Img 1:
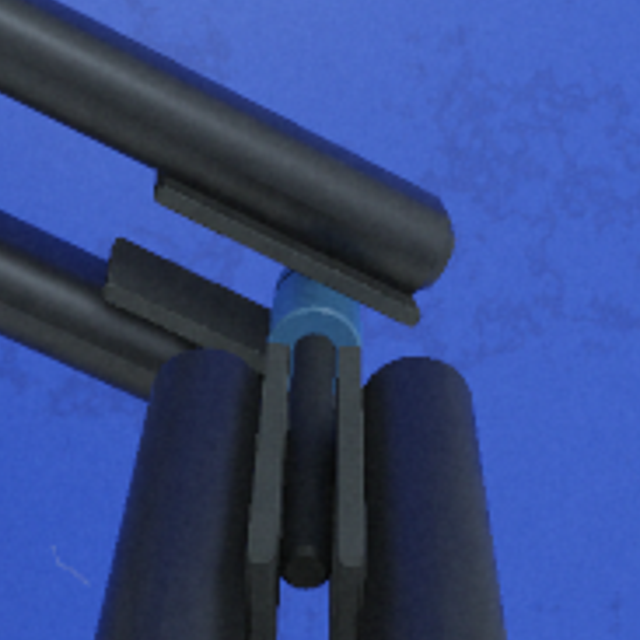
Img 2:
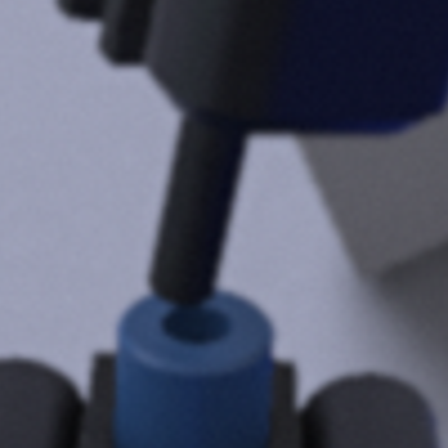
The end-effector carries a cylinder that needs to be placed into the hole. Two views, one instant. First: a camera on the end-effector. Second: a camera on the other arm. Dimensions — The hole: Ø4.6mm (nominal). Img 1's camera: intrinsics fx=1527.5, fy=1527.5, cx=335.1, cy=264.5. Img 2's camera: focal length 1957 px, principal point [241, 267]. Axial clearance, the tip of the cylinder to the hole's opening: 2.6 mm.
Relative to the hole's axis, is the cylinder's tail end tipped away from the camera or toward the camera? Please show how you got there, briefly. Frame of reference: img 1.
If it were straight, the cylinder would be seen about 18° from end-on
It's seen about 28° from end-on
Its tail end leans 28 - 18 = 10° away from the camera, so its tip points toward the camera
=> away
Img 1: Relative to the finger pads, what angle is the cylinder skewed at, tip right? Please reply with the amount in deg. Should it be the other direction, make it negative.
0
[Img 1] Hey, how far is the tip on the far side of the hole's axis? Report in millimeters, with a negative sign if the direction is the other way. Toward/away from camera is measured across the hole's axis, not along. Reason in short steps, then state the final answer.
Img 1: tip at [314, 349], hole at [314, 353]
Img 2: tip at [179, 295], hole at [196, 324]
Let g be the gap along the axis, d the offset away from img 1's camera, and s the offset to the right in img 1
s ≈ -0.1 mm
In img 1 it looks -0.4 mm out along the axis: 0.32 g + 0.95 d = -0.4
In img 2 it looks 1.8 mm out along the axis: 0.84 g + 0.24 d + 0.49 s = 1.8
Solving: g = 2.6 mm, d = -1.3 mm
=> -1.3
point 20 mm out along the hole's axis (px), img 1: [312, 422]
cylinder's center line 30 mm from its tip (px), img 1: [307, 514]
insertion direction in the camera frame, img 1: [0.00, -0.26, 0.97]
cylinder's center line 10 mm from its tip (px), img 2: [210, 152]
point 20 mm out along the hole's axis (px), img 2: [209, 38]
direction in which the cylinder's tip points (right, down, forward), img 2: [-0.20, 0.87, 0.44]
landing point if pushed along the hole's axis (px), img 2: [177, 329]
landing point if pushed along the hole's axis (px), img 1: [314, 341]
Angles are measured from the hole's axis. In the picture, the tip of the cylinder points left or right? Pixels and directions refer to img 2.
left
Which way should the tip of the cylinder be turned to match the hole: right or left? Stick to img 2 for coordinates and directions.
Right
